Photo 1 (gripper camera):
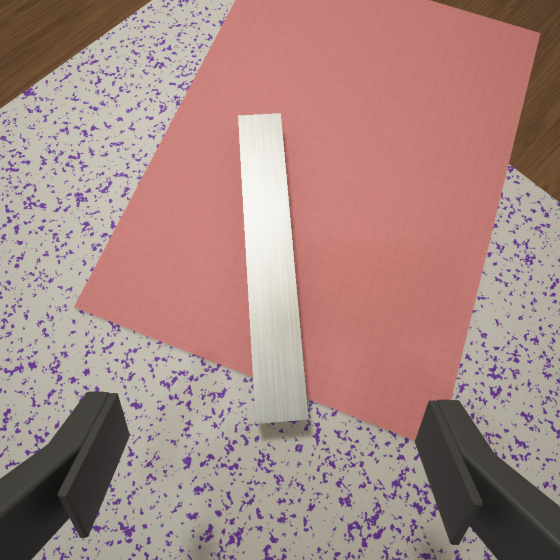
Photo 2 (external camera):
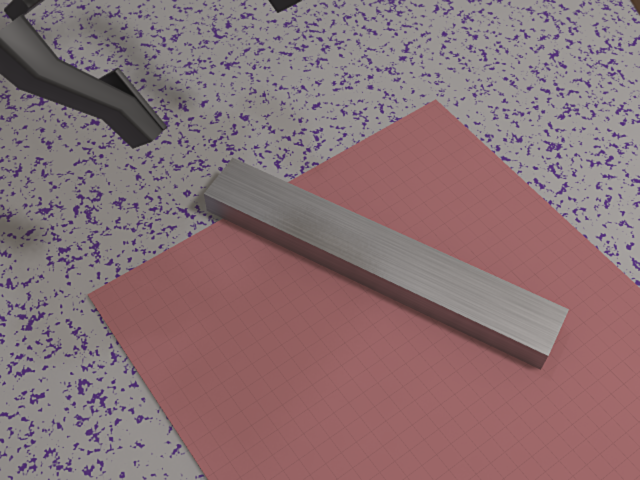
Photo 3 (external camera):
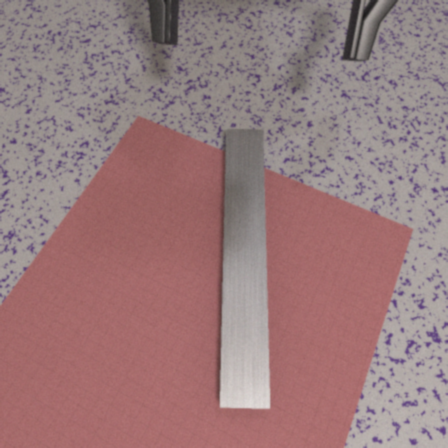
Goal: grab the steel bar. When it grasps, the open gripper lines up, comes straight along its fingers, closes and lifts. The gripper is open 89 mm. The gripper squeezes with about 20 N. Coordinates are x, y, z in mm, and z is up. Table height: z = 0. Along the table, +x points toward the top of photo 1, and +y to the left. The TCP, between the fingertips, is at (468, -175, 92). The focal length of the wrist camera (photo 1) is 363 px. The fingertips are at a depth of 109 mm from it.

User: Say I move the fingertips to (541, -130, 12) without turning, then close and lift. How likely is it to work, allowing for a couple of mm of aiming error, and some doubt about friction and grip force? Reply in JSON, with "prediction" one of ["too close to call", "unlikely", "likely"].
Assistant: {"prediction": "unlikely"}

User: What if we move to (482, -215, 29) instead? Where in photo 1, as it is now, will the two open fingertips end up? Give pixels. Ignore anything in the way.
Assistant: (264, 368) and (449, 372)

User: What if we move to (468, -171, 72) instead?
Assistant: (135, 408) and (387, 413)

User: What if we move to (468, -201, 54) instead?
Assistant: (226, 403) and (446, 408)

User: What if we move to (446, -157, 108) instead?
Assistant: (13, 518) and (381, 526)

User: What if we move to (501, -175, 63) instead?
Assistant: (163, 318) and (384, 324)

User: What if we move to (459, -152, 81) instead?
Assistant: (66, 442) and (340, 448)

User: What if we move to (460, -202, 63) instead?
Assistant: (226, 428) and (462, 433)
